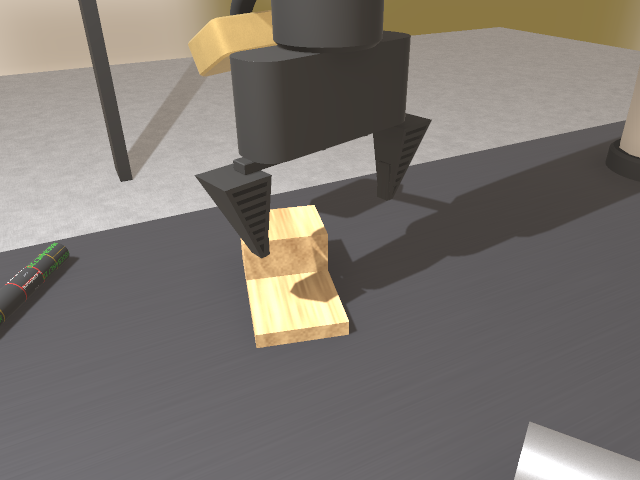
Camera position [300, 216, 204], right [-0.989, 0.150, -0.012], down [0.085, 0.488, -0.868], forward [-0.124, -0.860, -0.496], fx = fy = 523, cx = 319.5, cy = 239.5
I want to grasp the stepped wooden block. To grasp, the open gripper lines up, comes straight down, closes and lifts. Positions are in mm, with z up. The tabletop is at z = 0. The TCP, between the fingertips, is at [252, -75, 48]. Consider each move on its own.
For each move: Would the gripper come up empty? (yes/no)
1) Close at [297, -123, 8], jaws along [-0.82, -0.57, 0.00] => yes
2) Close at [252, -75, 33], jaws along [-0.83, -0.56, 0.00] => yes
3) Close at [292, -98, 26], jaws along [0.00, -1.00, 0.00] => no
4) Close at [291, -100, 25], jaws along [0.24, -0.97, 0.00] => no
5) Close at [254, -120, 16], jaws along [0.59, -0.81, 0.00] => yes
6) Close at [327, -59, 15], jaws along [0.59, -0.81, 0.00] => yes
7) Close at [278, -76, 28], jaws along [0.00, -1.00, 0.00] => no
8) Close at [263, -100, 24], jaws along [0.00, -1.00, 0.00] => no
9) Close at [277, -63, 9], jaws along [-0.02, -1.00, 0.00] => yes
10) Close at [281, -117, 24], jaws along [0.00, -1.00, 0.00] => no
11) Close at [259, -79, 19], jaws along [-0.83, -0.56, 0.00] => yes
